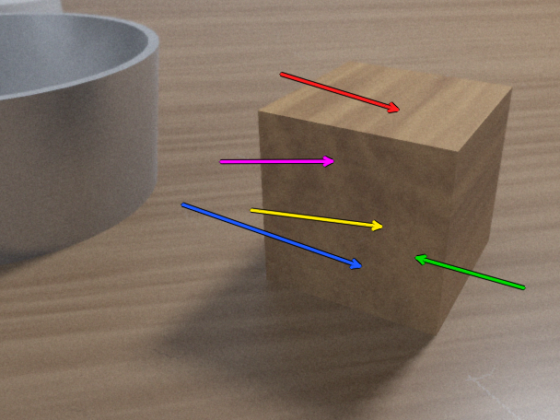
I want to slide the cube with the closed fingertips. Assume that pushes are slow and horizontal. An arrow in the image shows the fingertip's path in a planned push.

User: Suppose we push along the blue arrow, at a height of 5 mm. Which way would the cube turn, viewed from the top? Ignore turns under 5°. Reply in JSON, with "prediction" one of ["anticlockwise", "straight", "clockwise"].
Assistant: {"prediction": "anticlockwise"}
